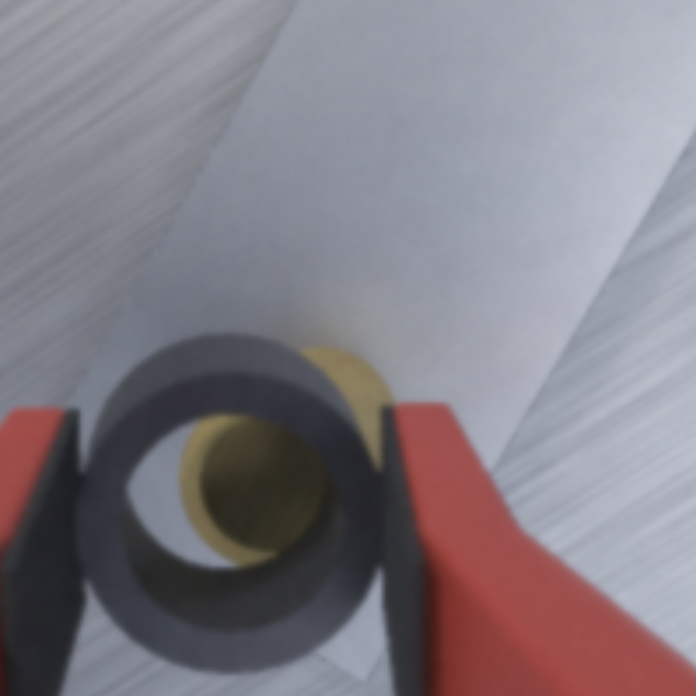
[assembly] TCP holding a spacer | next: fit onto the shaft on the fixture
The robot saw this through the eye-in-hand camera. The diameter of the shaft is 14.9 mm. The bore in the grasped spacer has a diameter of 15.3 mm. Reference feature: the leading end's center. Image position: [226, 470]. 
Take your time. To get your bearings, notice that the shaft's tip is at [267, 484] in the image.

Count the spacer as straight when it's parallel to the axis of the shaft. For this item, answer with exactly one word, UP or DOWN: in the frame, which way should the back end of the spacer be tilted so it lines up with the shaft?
UP
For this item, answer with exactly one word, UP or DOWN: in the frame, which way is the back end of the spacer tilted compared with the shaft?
DOWN
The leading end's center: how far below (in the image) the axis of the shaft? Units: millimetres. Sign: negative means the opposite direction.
-1.9
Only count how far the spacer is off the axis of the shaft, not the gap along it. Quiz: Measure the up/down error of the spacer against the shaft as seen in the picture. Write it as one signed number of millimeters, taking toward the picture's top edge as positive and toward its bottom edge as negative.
+1.9 mm
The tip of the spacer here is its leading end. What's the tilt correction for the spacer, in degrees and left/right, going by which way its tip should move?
9.9° right
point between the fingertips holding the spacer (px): [232, 505]
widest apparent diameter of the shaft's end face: 137 px
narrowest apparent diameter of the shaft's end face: 133 px
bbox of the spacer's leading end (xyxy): [87, 333, 365, 603]
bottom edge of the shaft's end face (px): [267, 552]
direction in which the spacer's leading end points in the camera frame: [-0.06, -0.18, 0.98]
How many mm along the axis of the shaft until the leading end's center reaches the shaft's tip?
Can't tell exactly from nearly end-on: roughly 0 to 16 mm. A side view would help.
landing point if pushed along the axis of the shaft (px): [236, 460]
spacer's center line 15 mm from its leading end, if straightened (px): [194, 500]
